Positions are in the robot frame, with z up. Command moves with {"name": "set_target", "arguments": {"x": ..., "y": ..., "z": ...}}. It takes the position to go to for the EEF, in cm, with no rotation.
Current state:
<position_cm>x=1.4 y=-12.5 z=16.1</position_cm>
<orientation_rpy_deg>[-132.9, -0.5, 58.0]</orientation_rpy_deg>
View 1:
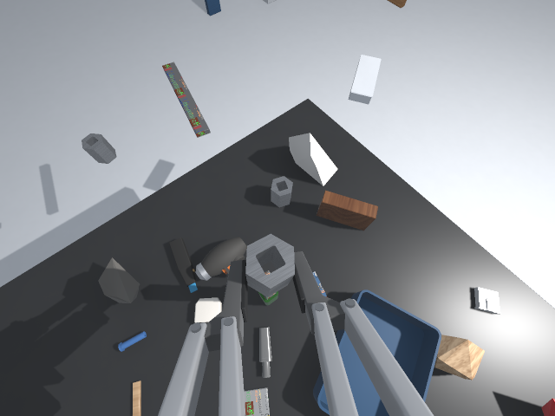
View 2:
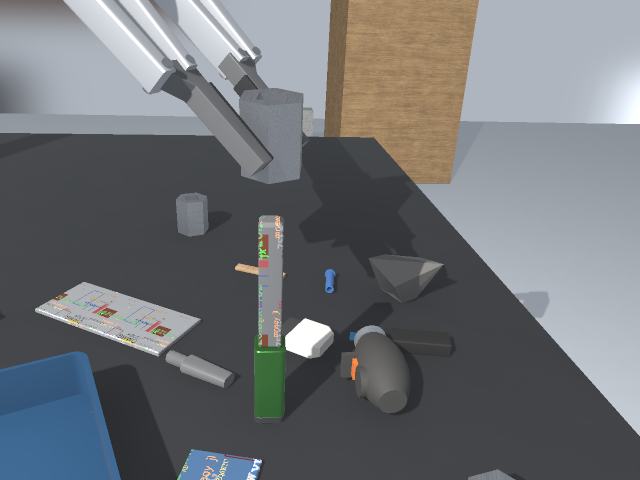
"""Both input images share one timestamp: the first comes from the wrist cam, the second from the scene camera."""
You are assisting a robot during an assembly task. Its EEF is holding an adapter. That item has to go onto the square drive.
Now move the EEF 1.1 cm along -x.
{"name": "set_target", "arguments": {"x": 0.3, "y": -12.5, "z": 16.1}}
